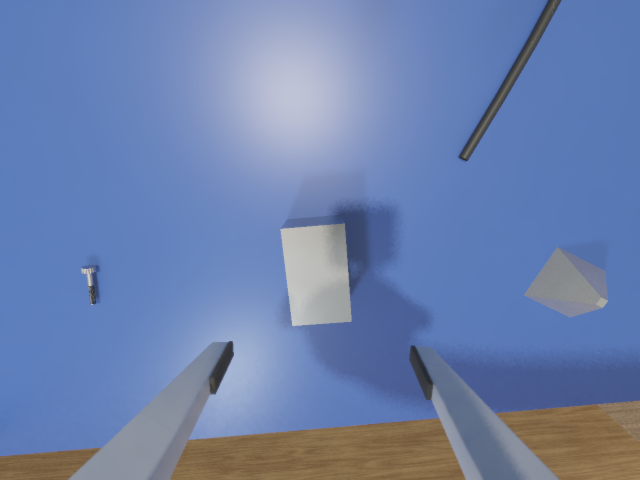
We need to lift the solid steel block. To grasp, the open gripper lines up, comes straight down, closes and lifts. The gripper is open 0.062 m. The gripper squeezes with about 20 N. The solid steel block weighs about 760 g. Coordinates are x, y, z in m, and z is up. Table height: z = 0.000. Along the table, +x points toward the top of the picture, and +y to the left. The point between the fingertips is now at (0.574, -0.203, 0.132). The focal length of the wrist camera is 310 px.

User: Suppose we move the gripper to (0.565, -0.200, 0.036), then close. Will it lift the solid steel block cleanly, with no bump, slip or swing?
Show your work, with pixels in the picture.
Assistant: Open fingertips: (271, 276) and (365, 278)
Their height above the table: 0.036 m
Way in: clear.
Between the pads: nothing. They close 0.002 m short of it.
Answer: No
